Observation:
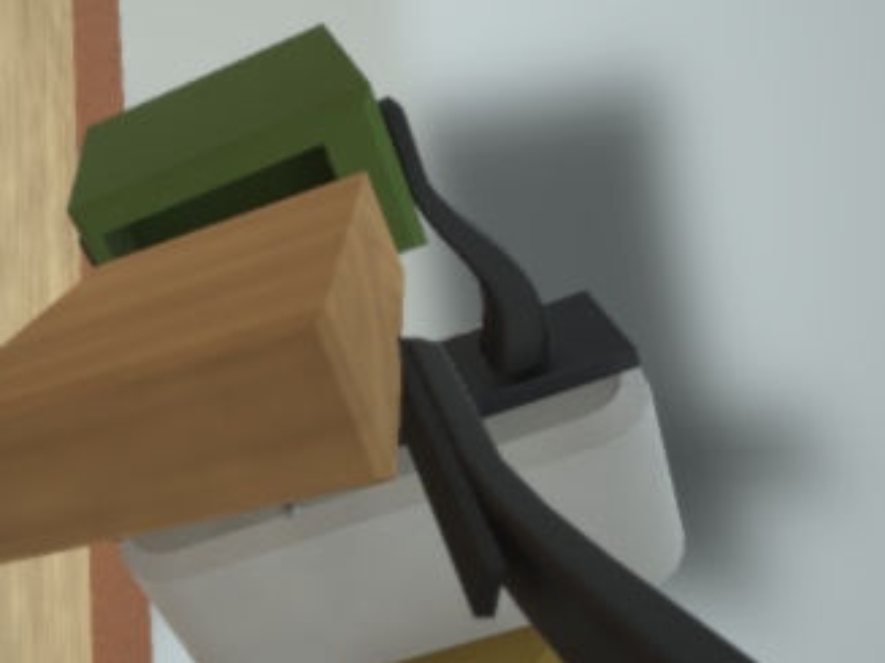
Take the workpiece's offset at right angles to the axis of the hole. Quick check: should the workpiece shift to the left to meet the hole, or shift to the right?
It should shift to the left.
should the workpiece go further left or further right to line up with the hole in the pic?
further left
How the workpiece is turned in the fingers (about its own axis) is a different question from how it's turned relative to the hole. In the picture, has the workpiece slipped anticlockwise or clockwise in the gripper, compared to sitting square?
anticlockwise
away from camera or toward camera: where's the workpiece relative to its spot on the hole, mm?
toward camera, 8 mm
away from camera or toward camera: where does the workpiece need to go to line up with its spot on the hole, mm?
away from camera, 8 mm
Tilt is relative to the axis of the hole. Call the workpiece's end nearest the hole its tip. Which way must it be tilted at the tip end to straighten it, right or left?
left
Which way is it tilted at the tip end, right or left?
right
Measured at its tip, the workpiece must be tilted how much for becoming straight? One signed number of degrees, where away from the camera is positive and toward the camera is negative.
-14°
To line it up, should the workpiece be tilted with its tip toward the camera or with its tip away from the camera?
Tilt it 14° with its tip toward the camera.
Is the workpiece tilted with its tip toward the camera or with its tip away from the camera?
It's tilted 14° with its tip away from the camera.
